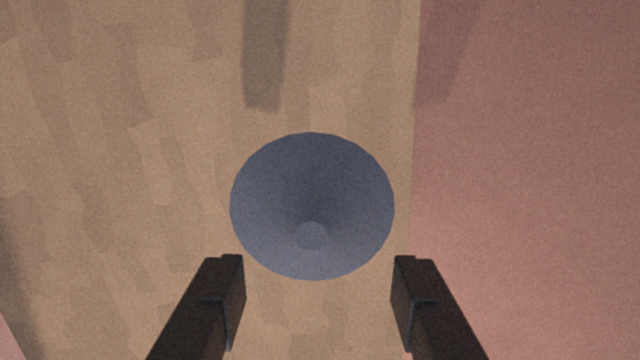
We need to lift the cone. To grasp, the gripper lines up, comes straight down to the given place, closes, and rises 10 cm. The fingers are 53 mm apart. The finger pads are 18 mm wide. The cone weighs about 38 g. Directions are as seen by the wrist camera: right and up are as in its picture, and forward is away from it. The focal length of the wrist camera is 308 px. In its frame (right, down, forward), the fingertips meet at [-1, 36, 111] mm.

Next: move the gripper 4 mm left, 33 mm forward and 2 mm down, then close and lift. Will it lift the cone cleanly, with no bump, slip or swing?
No.

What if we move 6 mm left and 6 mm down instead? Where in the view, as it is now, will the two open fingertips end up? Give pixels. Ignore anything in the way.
[229, 294] and [375, 295]

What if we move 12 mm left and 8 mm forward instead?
[220, 270] and [357, 271]
